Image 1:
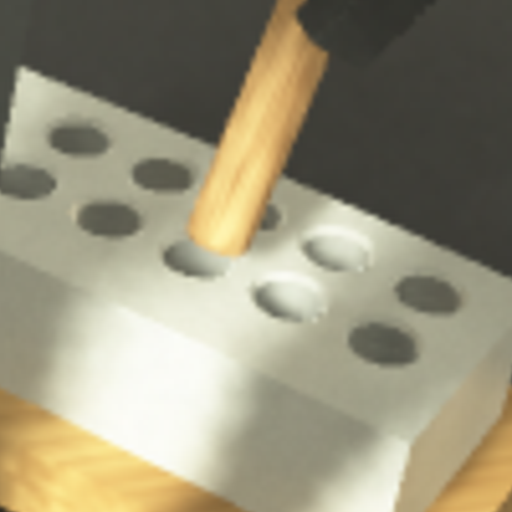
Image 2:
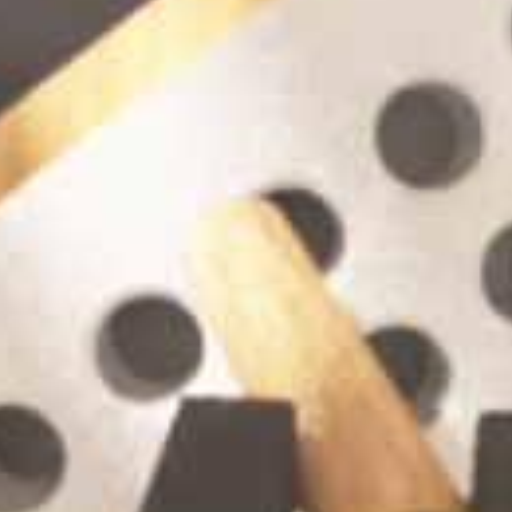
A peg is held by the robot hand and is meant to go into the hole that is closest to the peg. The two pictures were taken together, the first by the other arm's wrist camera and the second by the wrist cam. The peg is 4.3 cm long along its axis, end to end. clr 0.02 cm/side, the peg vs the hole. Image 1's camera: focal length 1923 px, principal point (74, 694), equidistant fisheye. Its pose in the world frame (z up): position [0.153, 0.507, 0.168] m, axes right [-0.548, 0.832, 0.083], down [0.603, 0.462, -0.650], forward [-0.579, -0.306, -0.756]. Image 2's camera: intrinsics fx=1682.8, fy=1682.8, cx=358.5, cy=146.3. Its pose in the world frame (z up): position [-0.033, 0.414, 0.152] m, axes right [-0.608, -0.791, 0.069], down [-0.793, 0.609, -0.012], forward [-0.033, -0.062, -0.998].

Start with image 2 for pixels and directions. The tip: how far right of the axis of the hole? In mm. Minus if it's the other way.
-4.6
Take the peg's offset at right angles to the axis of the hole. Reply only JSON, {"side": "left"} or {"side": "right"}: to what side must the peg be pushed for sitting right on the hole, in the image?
{"side": "right"}
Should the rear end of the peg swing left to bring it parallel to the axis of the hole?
yes
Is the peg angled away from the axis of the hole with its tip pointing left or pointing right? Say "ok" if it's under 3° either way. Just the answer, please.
left
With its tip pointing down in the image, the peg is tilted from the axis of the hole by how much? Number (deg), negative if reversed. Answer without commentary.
-22
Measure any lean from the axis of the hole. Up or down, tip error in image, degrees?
Up 22°
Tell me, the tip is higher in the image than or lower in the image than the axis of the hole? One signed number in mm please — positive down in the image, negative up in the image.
-0.2
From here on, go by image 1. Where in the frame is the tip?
(214, 246)
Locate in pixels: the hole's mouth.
(198, 254)
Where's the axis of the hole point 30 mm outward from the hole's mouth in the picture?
(227, 65)
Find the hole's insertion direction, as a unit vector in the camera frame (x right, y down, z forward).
[-0.08, 0.65, 0.76]
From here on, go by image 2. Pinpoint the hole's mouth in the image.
(291, 243)
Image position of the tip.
(233, 243)
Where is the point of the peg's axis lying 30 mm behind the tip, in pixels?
(344, 442)
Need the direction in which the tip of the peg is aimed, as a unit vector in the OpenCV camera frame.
[-0.30, -0.36, 0.88]
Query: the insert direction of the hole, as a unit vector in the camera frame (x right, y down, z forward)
[-0.07, 0.01, 1.00]
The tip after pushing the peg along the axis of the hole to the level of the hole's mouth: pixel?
(233, 241)
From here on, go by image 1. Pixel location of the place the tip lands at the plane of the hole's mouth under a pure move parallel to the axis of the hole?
(209, 274)
